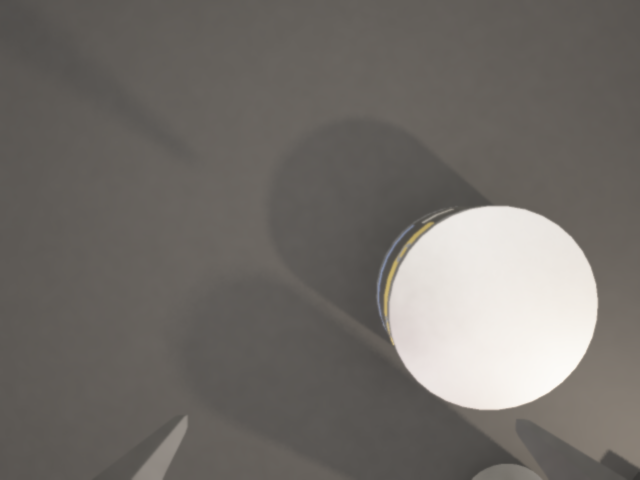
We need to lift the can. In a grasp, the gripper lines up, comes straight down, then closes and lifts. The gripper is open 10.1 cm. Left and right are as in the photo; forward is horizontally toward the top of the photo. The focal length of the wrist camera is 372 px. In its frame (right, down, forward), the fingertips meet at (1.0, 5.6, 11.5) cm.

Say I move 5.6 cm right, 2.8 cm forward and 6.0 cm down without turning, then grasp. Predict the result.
It's held firmly, and lifts cleanly.
